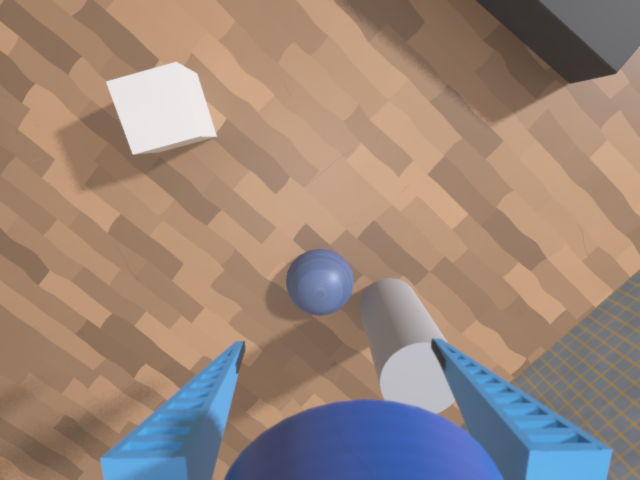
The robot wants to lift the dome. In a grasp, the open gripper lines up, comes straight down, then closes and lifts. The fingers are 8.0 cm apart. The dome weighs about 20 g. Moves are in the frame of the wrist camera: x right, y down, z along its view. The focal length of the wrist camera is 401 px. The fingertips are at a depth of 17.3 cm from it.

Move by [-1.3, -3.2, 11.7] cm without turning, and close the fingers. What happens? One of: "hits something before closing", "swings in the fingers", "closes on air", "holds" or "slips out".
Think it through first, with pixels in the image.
Open fingertips: [256, 258] and [367, 256]
Their height above the table: 0.7 cm
Way in: clear.
The fingers overlap it by 1.0 cm from their tips.
They meet a corner or a slope.
That's too steep for friction to hold.
Answer: slips out
